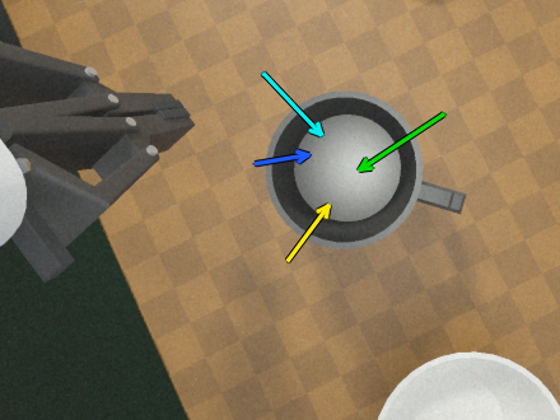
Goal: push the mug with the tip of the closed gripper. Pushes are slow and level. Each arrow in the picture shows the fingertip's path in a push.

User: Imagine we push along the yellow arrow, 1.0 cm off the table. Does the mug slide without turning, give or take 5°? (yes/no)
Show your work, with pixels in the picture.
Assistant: The push goes from (288, 260) to (328, 206).
In the picture, it goes mostly up.
The center of mass is at (355, 170).
The push's line passes through the center of mass.
Pushing up, through the center of mass, slides it with almost no turn.
Answer: yes
